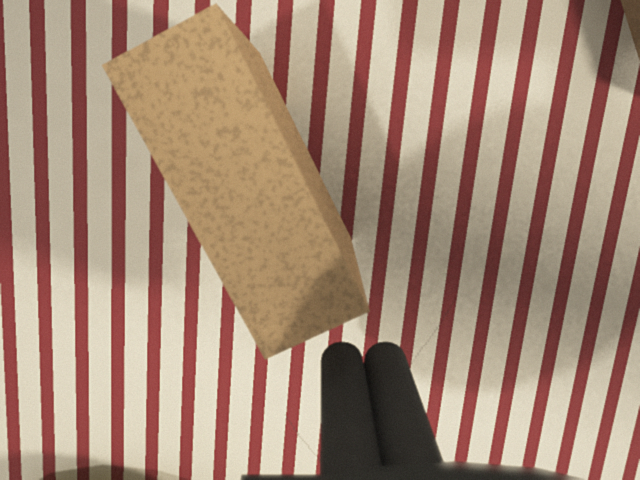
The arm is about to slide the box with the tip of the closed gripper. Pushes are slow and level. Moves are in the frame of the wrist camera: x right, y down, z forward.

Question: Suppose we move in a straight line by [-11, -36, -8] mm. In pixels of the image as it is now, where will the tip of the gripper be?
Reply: [316, 232]

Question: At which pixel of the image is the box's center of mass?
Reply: [261, 176]

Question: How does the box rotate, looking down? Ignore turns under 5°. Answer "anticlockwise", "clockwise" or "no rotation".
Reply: anticlockwise

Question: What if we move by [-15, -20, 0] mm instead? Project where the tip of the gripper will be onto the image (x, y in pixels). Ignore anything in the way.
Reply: [301, 298]

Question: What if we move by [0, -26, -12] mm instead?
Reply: [366, 278]

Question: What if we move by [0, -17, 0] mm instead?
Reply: [362, 309]

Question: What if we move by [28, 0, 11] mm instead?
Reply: [462, 368]
